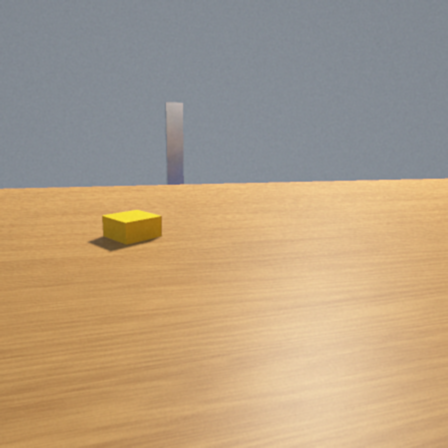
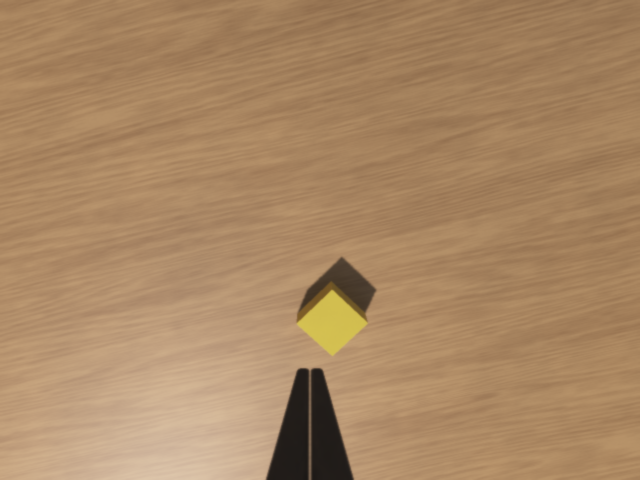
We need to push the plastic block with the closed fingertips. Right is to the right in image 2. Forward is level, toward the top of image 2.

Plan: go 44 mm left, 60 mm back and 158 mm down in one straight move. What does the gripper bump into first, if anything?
The table
